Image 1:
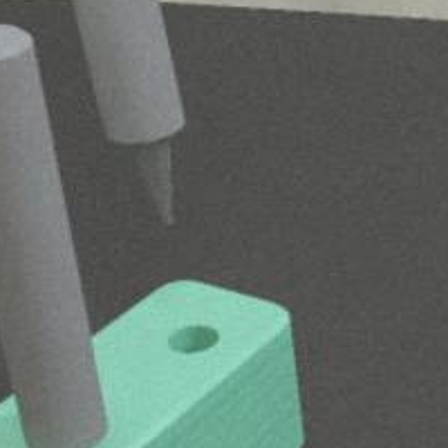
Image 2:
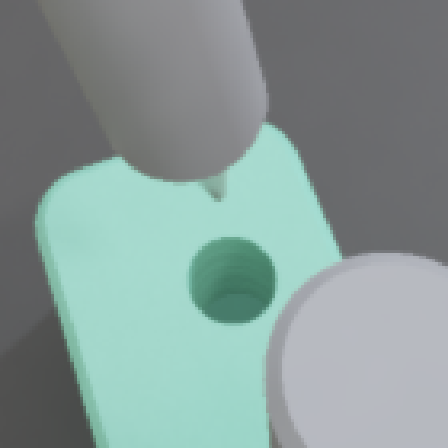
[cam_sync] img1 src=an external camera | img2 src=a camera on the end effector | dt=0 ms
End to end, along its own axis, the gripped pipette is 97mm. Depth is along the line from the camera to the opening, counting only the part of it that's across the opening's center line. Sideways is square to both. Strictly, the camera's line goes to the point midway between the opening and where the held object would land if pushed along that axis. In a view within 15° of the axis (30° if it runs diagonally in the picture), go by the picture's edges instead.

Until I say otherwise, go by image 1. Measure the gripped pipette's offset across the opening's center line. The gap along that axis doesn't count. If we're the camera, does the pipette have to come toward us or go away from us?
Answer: away from us
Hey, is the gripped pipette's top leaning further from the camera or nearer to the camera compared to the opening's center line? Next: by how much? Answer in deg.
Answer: 5° further
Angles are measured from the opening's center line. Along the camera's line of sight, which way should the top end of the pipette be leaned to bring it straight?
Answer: Toward the camera
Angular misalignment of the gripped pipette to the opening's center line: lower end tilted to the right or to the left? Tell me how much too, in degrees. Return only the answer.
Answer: 4° right
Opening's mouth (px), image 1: x=193, y=339
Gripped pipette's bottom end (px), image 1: x=167, y=222
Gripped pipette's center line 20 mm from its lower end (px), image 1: x=145, y=126
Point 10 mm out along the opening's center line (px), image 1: x=186, y=297
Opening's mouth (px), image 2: x=232, y=280
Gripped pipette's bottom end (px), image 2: x=218, y=193
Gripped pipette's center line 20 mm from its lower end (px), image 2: x=183, y=103
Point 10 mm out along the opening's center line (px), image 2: x=227, y=246
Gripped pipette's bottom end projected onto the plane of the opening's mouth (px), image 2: x=231, y=293
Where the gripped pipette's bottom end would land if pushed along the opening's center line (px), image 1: x=186, y=342
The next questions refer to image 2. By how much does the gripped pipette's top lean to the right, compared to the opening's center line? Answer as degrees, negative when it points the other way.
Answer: -6
